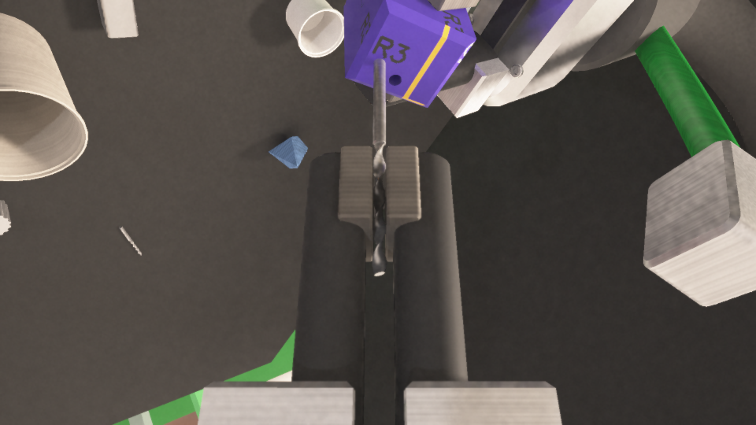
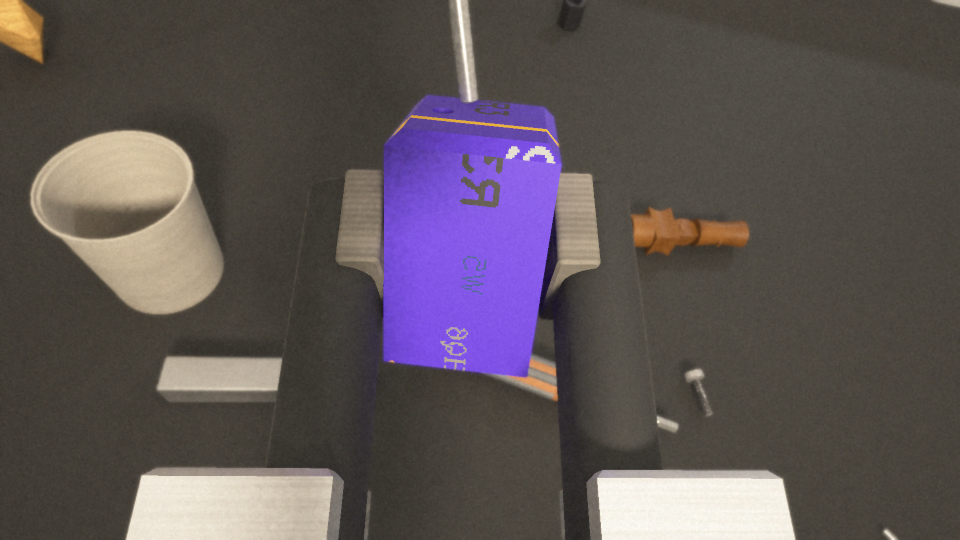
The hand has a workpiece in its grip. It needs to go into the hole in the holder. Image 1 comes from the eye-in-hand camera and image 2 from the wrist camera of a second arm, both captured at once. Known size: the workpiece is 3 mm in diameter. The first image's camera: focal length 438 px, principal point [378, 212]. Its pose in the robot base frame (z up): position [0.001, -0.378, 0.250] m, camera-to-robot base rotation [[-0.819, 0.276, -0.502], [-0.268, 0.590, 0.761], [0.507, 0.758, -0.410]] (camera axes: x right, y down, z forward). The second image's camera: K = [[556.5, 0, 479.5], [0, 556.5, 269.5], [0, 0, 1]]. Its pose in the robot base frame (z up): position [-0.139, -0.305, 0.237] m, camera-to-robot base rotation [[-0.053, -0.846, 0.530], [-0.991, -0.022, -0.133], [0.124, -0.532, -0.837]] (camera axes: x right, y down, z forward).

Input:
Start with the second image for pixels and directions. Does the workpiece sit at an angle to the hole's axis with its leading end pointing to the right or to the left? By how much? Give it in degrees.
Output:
right, 11°
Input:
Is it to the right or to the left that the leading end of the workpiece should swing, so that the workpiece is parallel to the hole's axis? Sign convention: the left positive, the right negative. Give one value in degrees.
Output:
+11
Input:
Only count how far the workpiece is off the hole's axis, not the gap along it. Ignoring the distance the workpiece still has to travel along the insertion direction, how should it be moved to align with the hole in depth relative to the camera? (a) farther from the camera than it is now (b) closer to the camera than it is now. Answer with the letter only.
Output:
b
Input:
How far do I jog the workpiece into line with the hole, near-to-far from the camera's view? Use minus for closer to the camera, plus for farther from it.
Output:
-6.1 mm
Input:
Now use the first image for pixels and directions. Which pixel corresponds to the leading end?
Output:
[379, 62]
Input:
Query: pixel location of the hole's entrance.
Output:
[395, 80]
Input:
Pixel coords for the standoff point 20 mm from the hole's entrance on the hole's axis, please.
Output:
[402, 131]
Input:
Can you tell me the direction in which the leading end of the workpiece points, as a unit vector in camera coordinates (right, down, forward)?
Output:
[0.00, -0.90, 0.44]
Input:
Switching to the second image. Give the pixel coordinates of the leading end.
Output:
[469, 101]
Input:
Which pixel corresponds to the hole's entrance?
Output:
[442, 110]
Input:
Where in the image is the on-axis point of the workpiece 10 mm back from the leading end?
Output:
[461, 36]
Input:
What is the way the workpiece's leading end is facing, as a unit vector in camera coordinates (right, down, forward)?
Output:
[0.11, 0.86, 0.50]
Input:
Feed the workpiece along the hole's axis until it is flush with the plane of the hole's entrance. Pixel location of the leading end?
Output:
[469, 103]
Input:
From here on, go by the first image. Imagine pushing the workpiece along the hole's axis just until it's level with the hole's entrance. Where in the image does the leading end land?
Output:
[379, 61]
